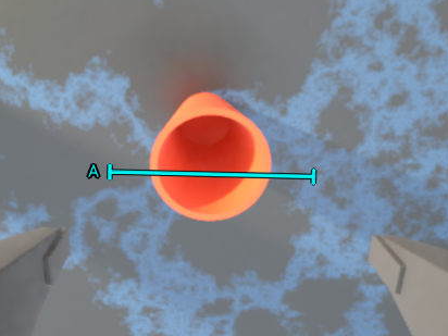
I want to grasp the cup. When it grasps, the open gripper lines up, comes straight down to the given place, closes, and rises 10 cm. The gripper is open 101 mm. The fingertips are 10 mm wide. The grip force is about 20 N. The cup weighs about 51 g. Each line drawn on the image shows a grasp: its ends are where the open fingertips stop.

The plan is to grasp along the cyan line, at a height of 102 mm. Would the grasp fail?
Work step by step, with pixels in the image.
Open fingertips: (109, 171) and (313, 176)
Way in: clear.
Between the pads: nothing. They close 5 mm short of it.
Answer: Yes.
